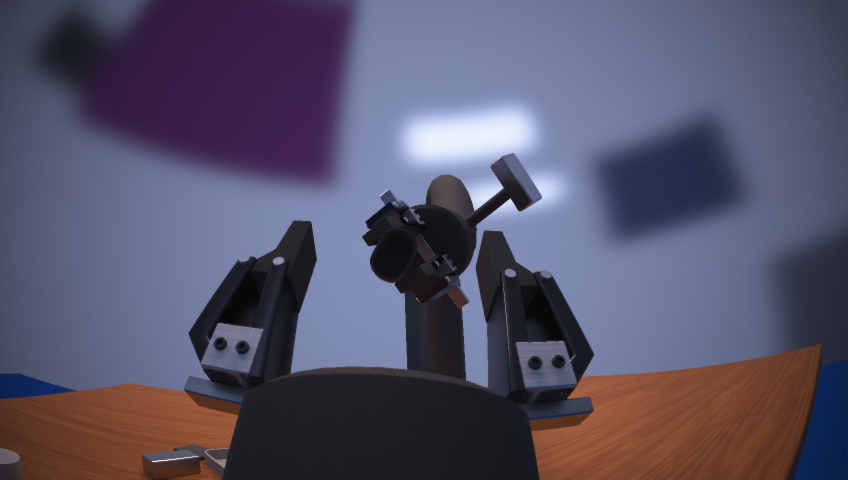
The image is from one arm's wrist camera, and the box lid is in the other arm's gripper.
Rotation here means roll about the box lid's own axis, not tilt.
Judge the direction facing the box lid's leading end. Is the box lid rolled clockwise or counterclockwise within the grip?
Counterclockwise
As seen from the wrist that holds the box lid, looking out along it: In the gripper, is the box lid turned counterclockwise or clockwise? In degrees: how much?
Clockwise, 28°
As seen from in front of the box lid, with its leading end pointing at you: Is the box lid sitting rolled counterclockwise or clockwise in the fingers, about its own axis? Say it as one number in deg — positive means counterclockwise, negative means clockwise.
28
